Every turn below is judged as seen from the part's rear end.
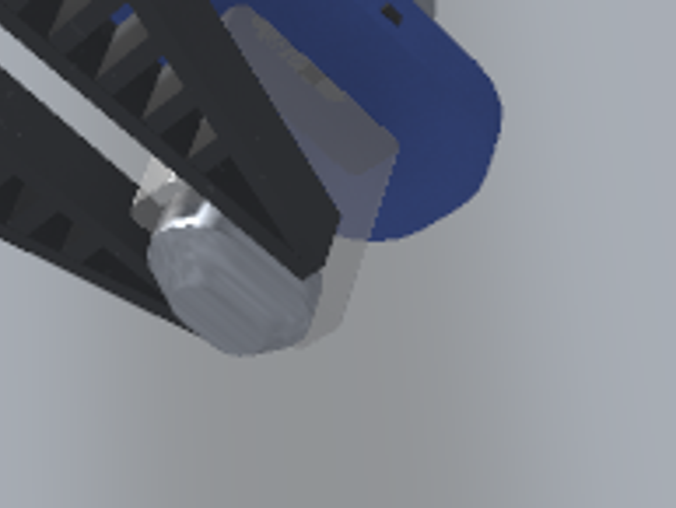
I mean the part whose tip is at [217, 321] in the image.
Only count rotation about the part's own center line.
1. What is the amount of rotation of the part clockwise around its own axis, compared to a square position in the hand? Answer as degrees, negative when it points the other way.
0
